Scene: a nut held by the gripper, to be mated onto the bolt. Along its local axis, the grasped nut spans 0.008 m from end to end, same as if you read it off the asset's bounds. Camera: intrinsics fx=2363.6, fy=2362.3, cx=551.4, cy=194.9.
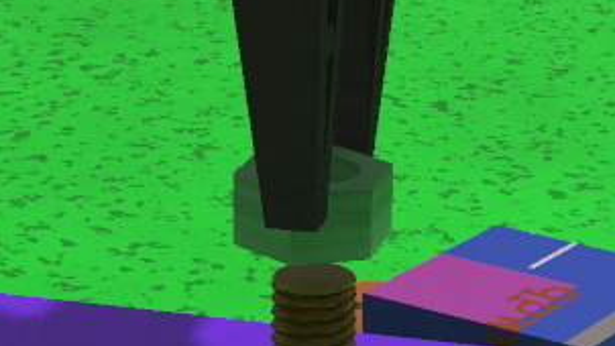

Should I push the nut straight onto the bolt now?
Yes. It's lined up and straight, so push it straight on.
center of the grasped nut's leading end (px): (313, 239)
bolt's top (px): (314, 275)
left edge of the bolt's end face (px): (271, 274)
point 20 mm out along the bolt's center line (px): (315, 107)
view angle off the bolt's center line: 70°
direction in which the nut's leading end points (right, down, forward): [-0.04, 0.95, 0.31]
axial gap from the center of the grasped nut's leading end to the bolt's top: 4 mm
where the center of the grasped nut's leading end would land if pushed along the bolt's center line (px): (312, 274)
